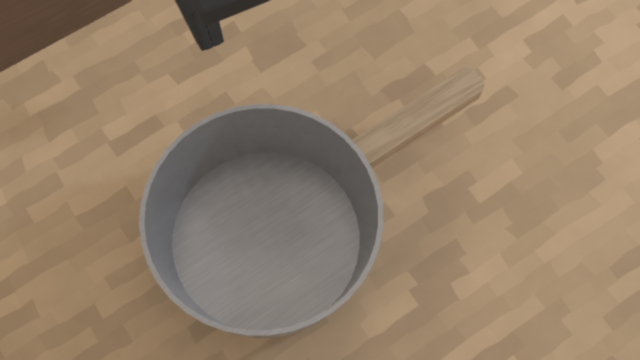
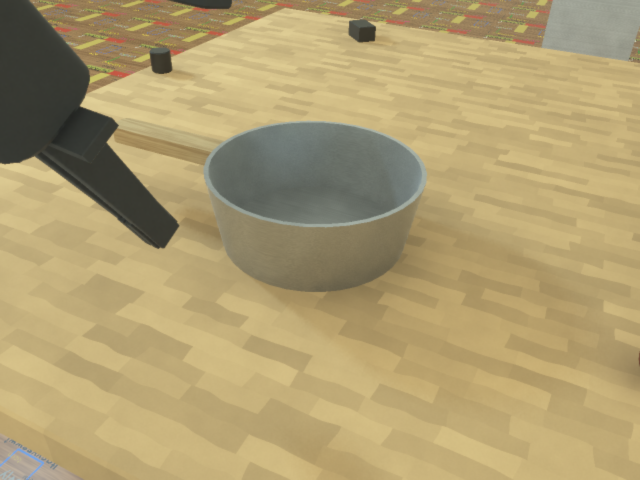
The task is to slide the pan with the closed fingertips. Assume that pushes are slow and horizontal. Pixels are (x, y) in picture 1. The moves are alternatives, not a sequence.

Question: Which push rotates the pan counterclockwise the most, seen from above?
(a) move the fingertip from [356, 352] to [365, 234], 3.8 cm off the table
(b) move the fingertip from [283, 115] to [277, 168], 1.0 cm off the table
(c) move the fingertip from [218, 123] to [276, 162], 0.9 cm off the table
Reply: (a)

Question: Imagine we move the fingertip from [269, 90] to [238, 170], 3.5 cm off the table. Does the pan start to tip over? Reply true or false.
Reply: false

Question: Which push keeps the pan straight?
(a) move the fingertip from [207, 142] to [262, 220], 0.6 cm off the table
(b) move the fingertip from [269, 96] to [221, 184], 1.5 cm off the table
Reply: (a)

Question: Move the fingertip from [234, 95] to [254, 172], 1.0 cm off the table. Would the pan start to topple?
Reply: No

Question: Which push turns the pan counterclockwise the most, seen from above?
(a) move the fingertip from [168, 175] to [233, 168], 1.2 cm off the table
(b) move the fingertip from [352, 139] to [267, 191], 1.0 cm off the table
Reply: (b)
